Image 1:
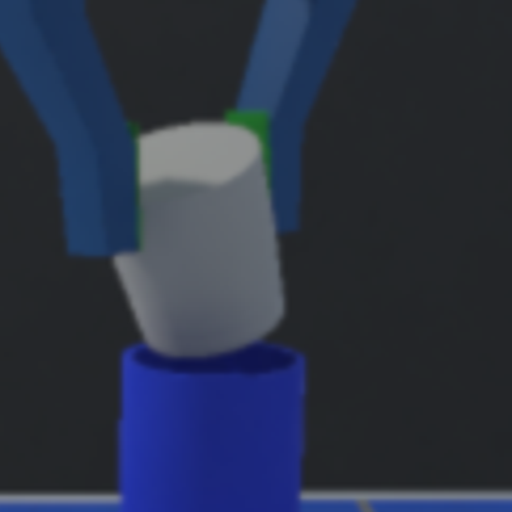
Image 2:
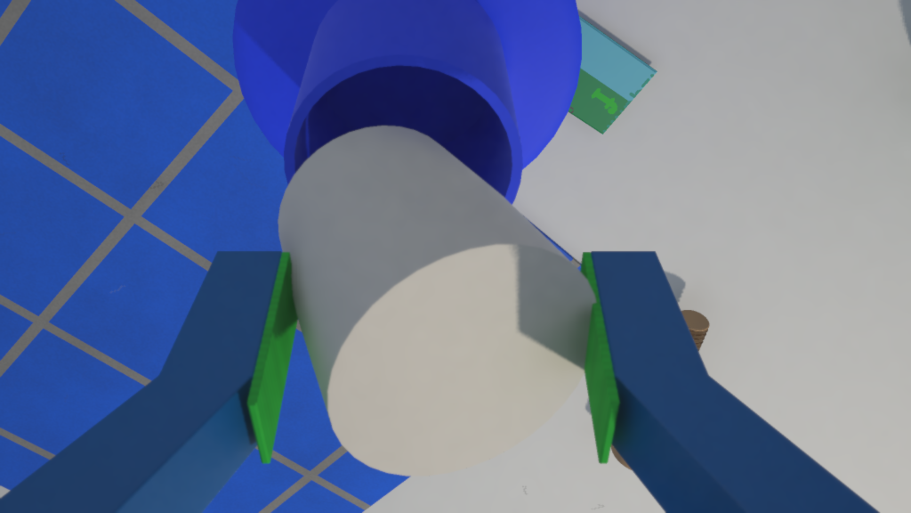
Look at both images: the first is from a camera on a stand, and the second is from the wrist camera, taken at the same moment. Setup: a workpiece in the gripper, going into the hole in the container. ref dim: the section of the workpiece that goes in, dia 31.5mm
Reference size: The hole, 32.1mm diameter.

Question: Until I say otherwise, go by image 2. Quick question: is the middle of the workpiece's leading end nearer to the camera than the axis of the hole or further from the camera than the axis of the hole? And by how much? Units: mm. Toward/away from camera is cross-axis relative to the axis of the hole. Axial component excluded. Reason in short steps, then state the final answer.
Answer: Image 2: leading end at [373, 213], hole at [403, 168]
Image 1: leading end at [214, 321], hole at [214, 357]
Let g be the gap along the axis, d the offset away from image 2's camera, and s the offset to the right in image 2
s ≈ -4.0 mm
In image 2 it looks 6.8 mm out along the axis: 0.49 g + 0.87 d + 0.03 s = 6.8
In image 1 it looks 7.2 mm out along the axis: 0.98 g + 0.16 d - 0.15 s = 7.2
Solving: g = 6.0 mm, d = 4.6 mm
Answer: Further, 4.6 mm

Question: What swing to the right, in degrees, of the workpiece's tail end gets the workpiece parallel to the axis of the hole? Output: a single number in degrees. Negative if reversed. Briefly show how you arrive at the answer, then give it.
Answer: Leading end at [373, 213]
30 mm back along its center line: [452, 340]
If it were straight, that would be at [359, 352]
The difference has a component of 91.7 px to the right
At about 8.54 px/mm, that's 91.7 / 8.54 = 10.7 mm
Its tail end leans asin(10.7 / 30) = 21° that way, so its leading end points to the left
Answer: -21

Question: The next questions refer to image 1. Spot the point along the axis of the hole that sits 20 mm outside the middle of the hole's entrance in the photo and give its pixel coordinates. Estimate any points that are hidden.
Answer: [216, 257]

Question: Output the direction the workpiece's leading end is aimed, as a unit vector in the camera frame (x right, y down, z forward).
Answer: [0.18, 0.87, 0.46]

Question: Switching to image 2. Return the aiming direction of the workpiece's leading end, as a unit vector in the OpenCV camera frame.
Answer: [-0.38, -0.53, 0.76]

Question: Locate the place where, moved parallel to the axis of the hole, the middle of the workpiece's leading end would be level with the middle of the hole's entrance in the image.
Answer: [375, 192]

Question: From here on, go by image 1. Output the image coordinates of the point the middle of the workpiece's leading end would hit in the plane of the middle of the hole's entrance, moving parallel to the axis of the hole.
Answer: [213, 351]

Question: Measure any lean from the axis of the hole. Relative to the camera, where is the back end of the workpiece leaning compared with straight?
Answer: Toward the camera

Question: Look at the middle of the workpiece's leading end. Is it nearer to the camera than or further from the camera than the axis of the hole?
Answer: Further
